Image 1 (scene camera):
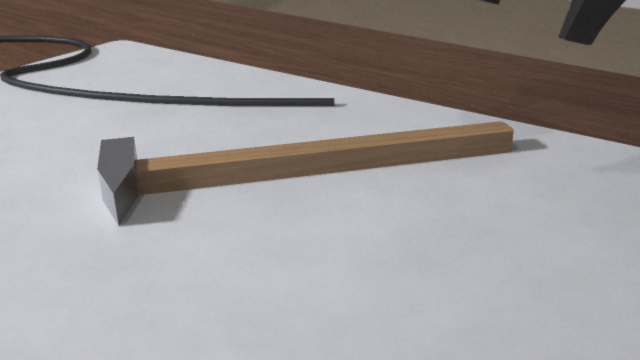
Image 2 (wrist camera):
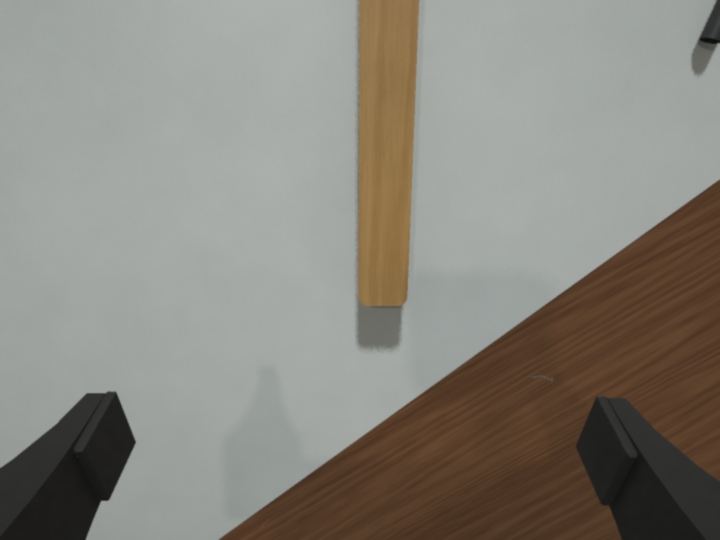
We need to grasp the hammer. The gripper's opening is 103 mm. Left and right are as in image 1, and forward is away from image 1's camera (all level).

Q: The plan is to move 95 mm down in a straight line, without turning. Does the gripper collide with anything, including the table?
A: Yes.
